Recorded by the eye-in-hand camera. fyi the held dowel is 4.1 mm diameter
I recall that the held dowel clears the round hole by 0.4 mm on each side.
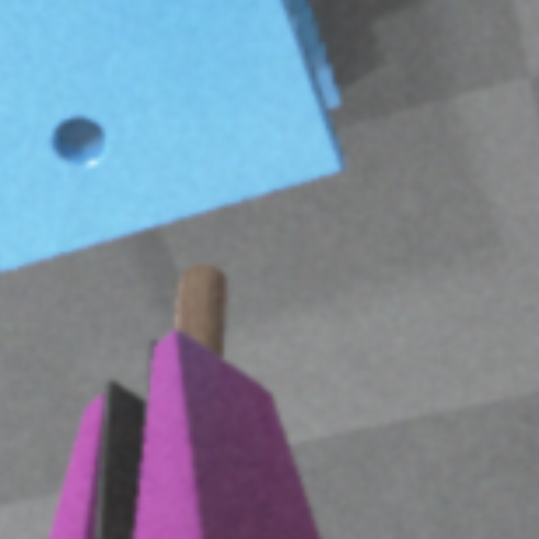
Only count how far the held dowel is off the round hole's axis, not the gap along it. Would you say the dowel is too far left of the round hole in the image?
No
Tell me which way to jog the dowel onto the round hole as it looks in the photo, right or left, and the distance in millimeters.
Left, 12 millimeters
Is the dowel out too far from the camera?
Yes
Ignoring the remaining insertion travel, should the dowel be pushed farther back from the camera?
No.
